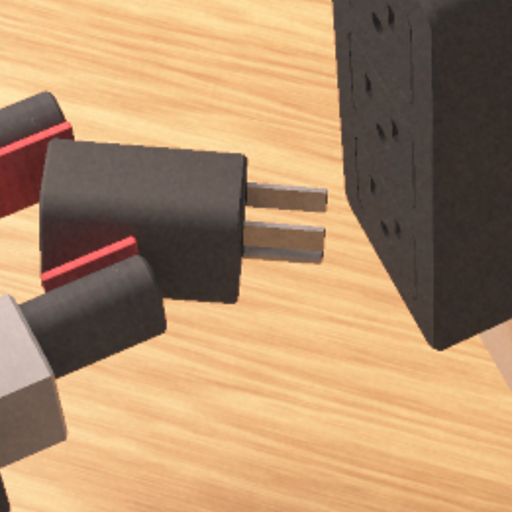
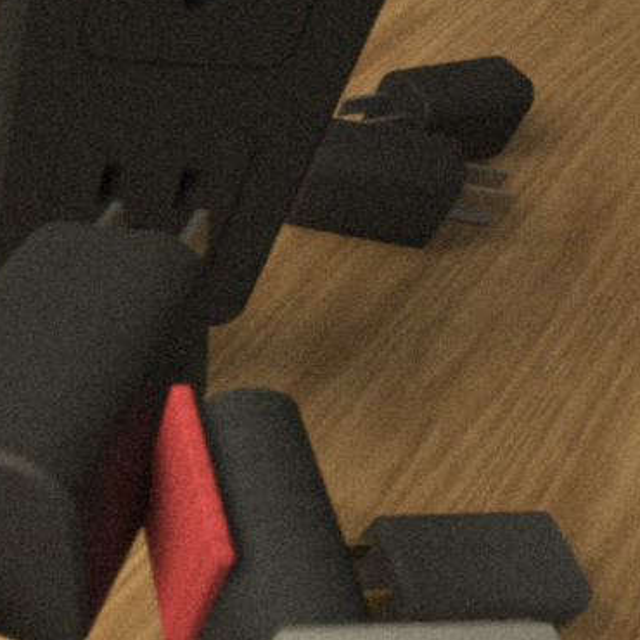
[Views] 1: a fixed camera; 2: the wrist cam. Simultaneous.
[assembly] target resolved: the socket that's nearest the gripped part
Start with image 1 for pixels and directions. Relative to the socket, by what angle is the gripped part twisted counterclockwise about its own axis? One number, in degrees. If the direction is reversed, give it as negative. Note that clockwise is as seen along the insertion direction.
16
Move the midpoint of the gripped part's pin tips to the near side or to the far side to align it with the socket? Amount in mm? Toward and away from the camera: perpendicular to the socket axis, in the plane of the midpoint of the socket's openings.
Far side, 4 mm
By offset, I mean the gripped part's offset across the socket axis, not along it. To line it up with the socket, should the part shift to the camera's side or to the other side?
the other side
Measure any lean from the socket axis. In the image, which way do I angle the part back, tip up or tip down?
Tip up
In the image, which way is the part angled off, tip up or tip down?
Tip down
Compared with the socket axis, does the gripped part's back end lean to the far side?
Yes
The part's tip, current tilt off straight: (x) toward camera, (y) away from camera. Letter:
x
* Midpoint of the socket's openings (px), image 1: x=386, y=220
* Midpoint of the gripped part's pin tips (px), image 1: x=324, y=236
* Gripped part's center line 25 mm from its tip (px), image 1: x=215, y=227
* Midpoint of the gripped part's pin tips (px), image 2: x=160, y=254
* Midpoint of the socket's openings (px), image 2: x=140, y=212
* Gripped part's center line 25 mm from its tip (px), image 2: x=100, y=348
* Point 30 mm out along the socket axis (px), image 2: x=169, y=345
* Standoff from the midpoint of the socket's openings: 16 mm
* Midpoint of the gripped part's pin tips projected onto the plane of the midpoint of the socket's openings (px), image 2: x=145, y=189
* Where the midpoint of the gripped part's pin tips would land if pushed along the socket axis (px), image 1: x=385, y=209
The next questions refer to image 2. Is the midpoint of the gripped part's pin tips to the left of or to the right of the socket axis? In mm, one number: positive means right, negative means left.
2
